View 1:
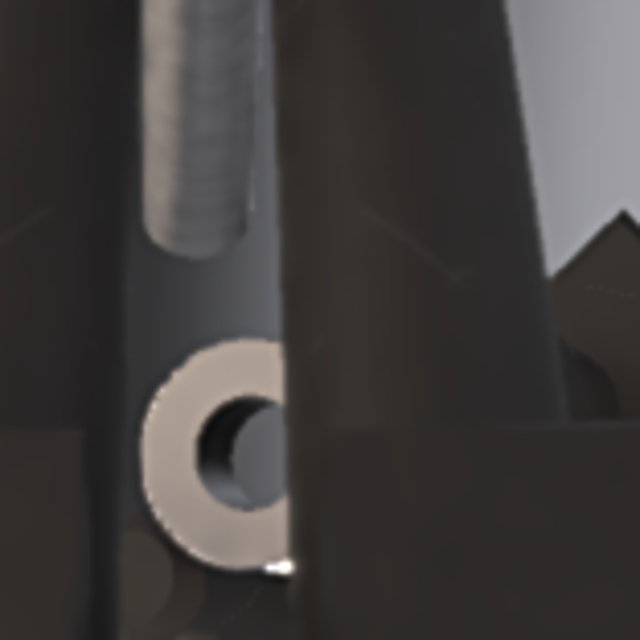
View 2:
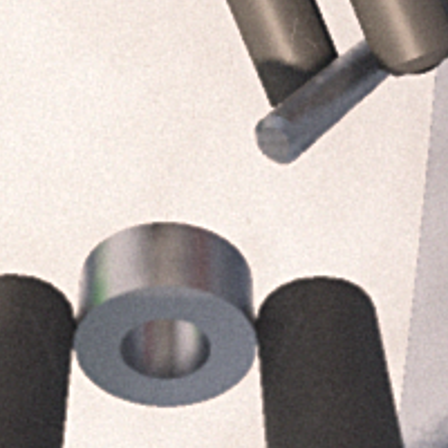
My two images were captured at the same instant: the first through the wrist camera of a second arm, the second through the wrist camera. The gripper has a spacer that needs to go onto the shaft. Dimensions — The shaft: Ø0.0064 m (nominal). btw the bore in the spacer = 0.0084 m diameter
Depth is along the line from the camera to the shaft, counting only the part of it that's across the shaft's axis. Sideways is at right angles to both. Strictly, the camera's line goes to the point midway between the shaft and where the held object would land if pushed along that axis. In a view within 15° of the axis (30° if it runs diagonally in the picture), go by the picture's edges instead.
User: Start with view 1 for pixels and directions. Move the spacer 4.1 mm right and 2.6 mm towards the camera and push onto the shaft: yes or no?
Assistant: No. That move goes the wrong way. Swing the spacer's rear end 19° left and 28° towards the camera, pivoting on its leading end. Move the spacer 4.1 mm left and 2.6 mm towards the camera. Then slide it straight on.
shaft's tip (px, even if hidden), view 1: [196, 224]
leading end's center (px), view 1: [249, 452]
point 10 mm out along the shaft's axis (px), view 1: [194, 318]
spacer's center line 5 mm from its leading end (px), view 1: [270, 456]
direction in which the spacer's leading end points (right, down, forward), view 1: [-0.34, -0.31, -0.89]
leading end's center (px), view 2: [165, 283]
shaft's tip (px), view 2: [273, 143]
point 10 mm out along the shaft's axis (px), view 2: [230, 180]
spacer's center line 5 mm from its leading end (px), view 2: [165, 321]
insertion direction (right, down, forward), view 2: [0.53, -0.49, 0.69]
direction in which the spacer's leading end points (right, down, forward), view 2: [0.00, -0.71, 0.70]
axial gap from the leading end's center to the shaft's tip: 30.7 mm
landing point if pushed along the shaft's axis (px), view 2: [310, 153]
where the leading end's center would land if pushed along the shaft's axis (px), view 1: [266, 192]
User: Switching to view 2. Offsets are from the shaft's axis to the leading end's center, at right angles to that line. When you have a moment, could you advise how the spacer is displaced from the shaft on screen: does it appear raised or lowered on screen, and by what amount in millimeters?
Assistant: Lowered, 3.6 mm
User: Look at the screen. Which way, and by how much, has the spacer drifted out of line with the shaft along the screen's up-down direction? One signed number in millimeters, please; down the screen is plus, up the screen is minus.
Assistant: +3.6 mm
